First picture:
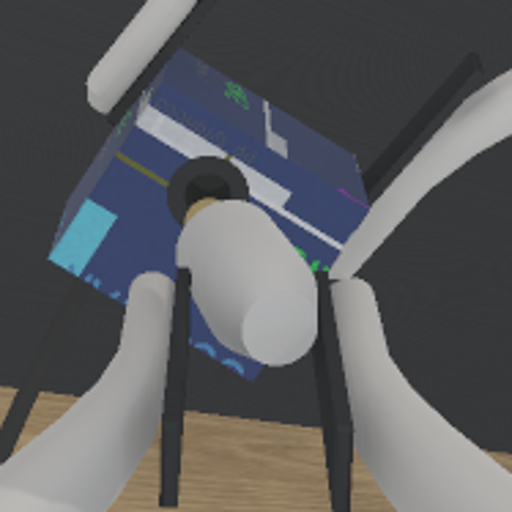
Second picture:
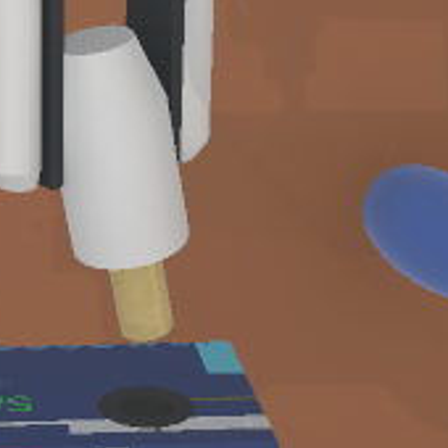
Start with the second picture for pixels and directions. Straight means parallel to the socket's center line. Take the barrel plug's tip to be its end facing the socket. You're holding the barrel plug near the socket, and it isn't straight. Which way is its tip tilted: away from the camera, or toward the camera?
away
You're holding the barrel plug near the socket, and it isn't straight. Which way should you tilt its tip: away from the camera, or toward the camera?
toward
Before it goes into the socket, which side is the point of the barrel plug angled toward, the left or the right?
It's angled toward the right.
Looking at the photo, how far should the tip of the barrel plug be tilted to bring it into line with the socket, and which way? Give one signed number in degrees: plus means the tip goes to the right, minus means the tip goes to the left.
-10°
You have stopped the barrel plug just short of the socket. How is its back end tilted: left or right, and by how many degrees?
Left, 10°
